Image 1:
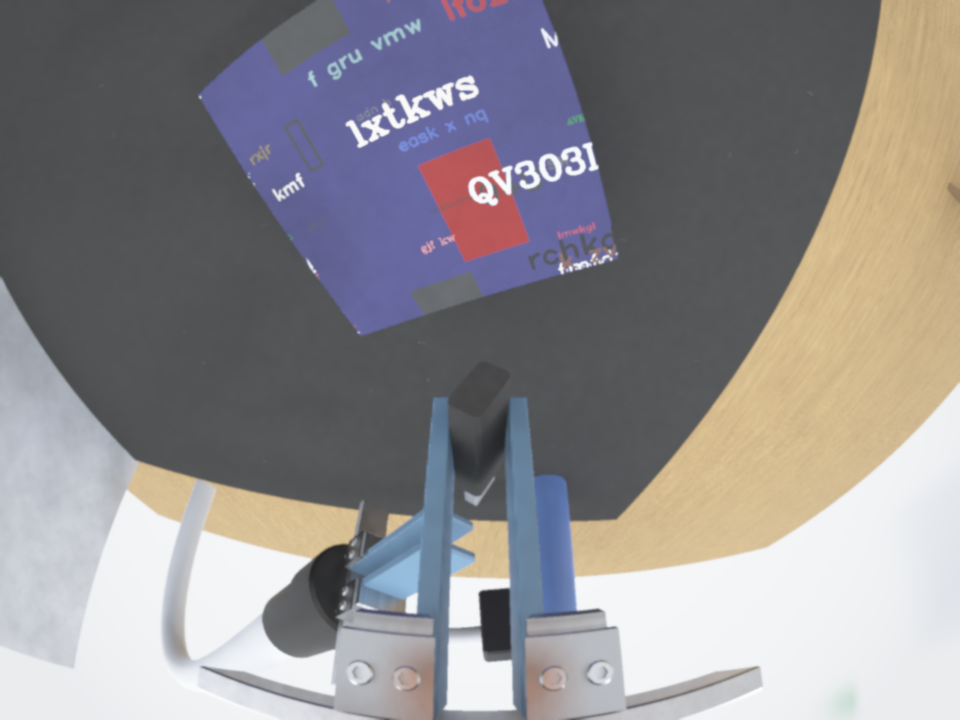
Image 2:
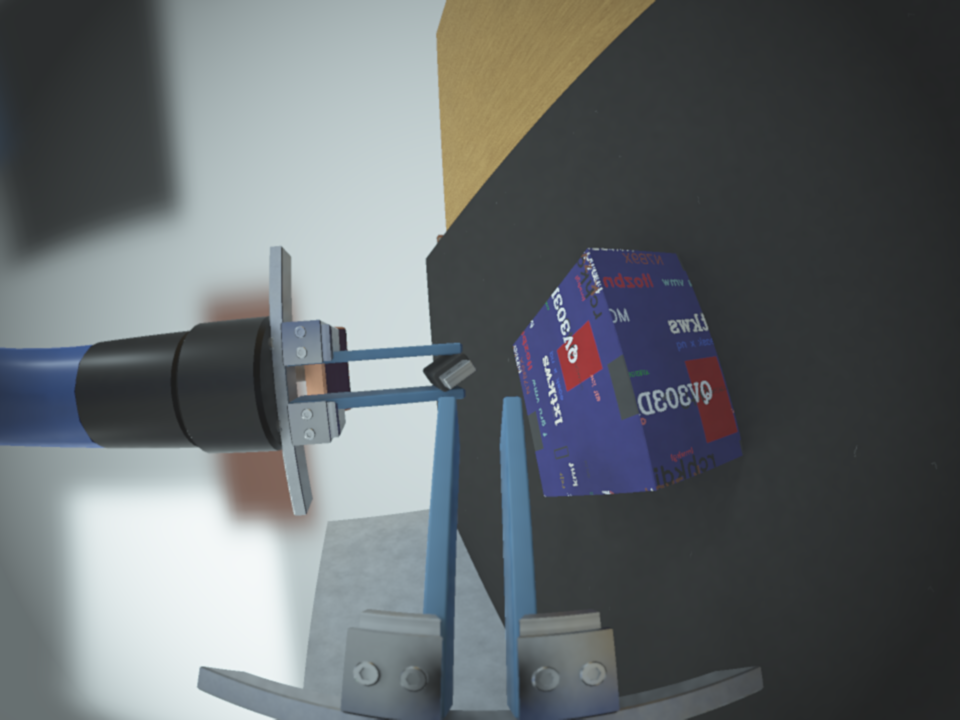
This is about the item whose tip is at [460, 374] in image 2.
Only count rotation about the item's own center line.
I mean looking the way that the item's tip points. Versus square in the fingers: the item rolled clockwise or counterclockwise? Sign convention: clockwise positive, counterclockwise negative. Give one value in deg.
31
